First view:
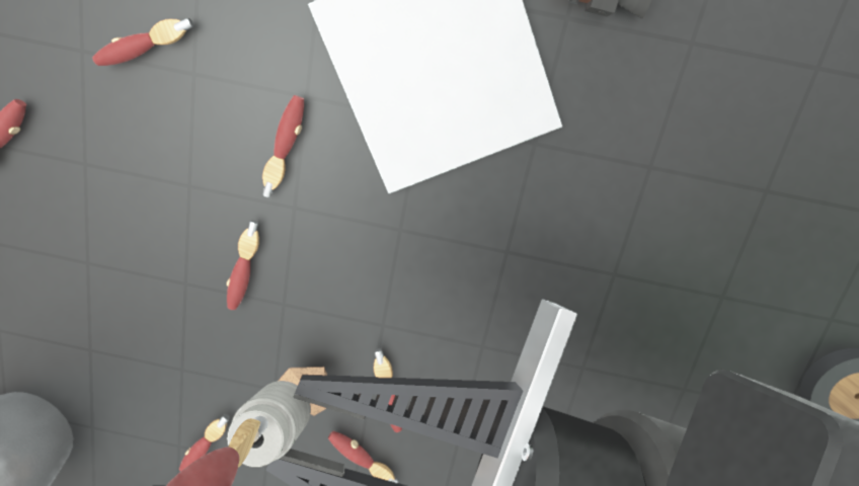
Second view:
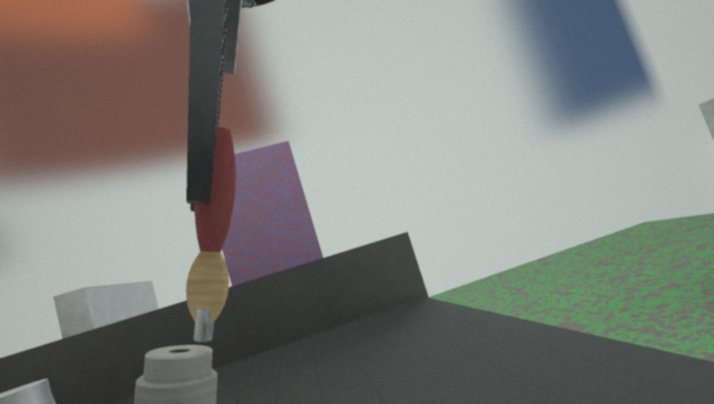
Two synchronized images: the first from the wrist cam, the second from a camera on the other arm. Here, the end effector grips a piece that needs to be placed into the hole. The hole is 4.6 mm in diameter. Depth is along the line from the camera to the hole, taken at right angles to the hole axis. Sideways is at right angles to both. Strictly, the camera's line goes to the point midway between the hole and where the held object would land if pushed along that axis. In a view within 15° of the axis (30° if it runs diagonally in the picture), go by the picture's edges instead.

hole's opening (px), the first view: (255, 439)
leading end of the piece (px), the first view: (260, 423)
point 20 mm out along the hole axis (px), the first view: (222, 475)
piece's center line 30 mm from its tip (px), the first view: (212, 475)
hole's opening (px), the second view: (179, 350)
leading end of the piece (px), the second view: (203, 339)
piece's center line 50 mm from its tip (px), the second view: (219, 144)
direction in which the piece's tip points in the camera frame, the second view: [-0.04, 0.99, -0.13]
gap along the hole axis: 2.7 mm
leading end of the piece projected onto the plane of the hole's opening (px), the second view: (202, 351)
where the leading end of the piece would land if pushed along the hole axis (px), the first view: (263, 420)
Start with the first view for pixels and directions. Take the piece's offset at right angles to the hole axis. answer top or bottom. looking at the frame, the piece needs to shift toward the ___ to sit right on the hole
bottom
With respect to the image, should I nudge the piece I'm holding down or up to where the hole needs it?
down
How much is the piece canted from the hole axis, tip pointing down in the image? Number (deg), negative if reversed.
+1
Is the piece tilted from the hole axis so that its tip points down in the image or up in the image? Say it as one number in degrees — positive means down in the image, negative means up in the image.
+1
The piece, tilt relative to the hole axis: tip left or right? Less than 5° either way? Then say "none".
none
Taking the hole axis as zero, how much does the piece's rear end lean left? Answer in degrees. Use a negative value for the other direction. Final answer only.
-2
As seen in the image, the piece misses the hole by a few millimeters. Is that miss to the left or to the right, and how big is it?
To the right, 2.4 mm
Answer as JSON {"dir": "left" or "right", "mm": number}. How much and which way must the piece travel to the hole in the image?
{"dir": "left", "mm": 2.4}
